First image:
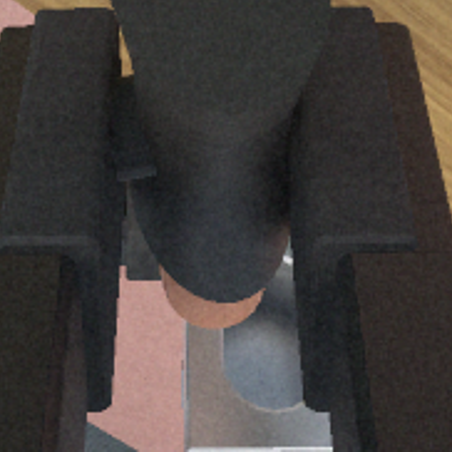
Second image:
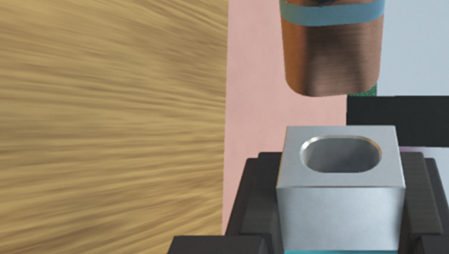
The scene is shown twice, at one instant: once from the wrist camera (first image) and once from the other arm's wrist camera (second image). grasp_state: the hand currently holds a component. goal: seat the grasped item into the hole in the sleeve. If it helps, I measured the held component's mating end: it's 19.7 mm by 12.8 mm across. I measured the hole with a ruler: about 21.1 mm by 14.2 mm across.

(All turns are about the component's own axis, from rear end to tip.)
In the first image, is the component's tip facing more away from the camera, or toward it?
away
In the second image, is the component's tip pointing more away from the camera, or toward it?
away
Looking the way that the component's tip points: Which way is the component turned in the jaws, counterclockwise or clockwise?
counterclockwise
